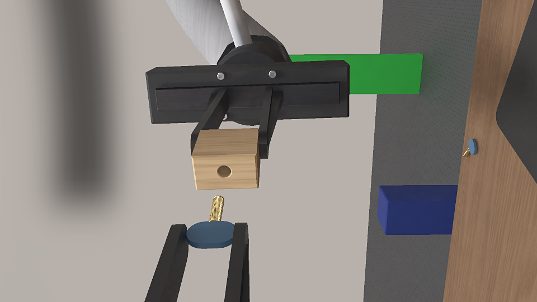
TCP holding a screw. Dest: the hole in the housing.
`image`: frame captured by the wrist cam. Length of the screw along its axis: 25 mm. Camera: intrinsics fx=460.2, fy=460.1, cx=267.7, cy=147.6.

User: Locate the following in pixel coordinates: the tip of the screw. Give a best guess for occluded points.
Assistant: [218, 199]

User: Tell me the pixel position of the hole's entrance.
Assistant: [224, 171]

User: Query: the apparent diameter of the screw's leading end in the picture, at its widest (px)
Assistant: 12 px

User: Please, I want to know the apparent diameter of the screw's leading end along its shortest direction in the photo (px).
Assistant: 10 px

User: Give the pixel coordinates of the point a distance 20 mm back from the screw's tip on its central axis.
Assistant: [211, 235]

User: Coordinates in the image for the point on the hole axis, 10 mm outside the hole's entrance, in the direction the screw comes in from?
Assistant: [221, 185]

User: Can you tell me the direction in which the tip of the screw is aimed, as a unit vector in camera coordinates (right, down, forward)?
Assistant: [0.02, -0.46, 0.89]

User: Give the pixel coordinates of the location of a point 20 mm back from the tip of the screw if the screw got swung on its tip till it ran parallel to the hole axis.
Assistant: [211, 235]

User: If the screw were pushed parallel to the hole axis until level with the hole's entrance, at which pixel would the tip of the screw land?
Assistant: [224, 171]

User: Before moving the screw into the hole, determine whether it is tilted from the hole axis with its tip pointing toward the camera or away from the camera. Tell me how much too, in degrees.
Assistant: 0°

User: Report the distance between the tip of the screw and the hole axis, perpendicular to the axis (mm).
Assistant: 0.0 mm
